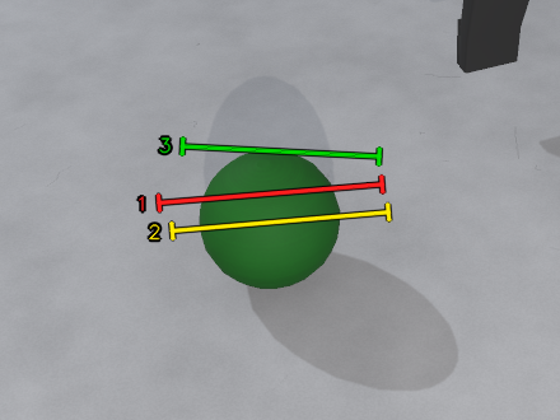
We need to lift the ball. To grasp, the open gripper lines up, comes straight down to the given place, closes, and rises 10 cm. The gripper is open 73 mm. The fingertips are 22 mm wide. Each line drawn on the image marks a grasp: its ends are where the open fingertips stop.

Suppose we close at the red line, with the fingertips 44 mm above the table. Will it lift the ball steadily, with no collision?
No
